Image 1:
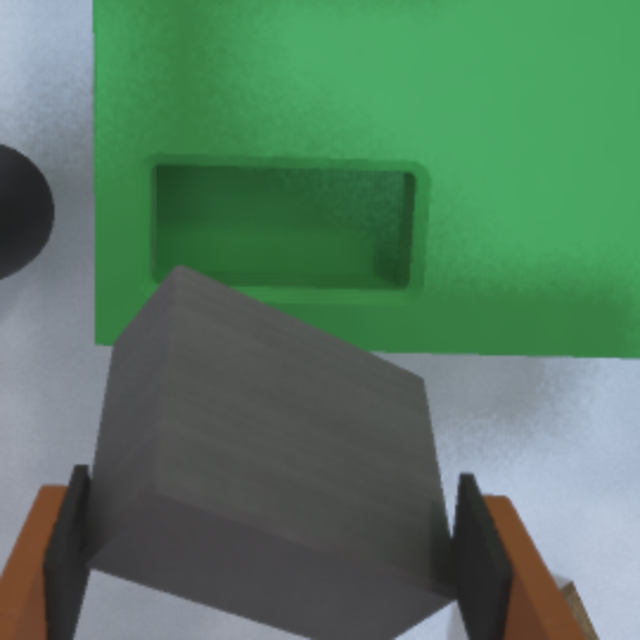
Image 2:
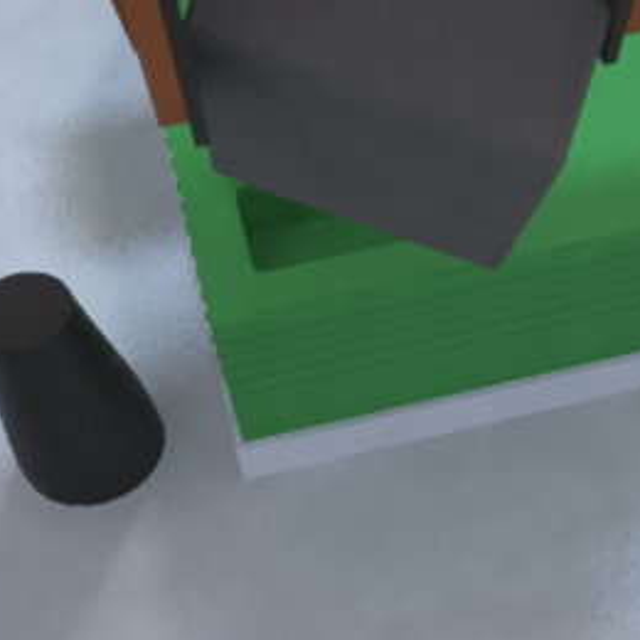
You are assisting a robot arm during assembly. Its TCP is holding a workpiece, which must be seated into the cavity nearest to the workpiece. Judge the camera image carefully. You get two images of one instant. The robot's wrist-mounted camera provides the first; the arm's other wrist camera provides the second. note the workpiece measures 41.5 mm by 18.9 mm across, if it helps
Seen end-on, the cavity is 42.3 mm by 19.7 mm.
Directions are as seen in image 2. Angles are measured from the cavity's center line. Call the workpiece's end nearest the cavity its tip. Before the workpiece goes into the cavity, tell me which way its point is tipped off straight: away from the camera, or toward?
Away
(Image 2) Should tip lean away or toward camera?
toward
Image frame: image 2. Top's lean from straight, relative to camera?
27.6° toward the camera.
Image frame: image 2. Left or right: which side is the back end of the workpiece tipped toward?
Right
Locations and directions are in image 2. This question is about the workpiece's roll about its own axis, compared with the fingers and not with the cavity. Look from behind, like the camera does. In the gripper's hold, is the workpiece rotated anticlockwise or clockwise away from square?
It's rotated clockwise by 31.2 degrees.
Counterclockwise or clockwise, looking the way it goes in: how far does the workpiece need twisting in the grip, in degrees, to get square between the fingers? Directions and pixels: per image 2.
counterclockwise, 31.2 degrees
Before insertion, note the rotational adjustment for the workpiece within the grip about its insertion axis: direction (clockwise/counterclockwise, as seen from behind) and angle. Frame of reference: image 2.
Counterclockwise, 31.2°
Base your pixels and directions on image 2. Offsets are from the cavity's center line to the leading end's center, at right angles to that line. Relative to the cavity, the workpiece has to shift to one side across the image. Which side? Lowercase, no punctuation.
left
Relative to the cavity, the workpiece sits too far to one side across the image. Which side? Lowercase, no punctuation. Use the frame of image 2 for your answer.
right
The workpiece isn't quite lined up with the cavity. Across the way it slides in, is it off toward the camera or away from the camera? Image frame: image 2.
toward
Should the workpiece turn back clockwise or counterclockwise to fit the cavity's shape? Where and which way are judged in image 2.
counterclockwise
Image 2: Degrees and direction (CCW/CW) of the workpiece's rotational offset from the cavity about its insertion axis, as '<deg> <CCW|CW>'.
31.2 CW
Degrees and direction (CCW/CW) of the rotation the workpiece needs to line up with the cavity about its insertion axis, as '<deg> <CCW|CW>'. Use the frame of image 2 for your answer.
31.2 CCW
